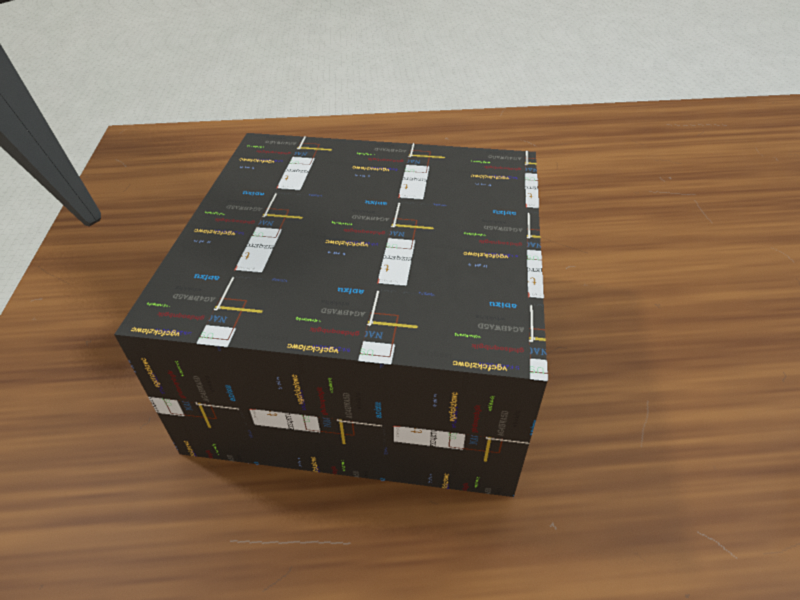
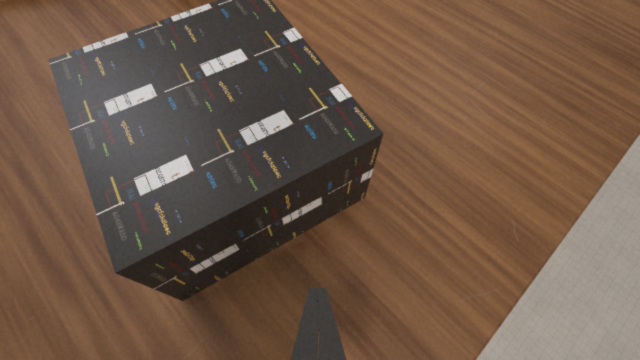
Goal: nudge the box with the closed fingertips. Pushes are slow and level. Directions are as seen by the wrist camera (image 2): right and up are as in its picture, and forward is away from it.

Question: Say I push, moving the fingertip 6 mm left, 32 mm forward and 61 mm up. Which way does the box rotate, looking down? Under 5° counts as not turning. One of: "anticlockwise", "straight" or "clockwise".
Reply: anticlockwise
